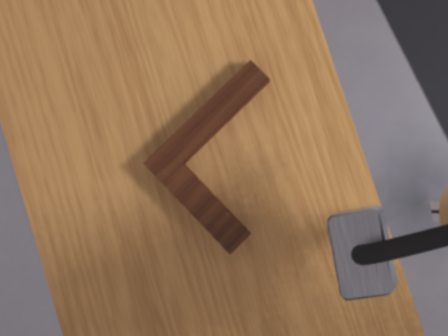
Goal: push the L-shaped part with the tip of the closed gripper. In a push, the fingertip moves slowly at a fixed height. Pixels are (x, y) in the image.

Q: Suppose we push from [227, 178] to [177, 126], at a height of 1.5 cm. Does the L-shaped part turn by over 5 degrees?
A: No
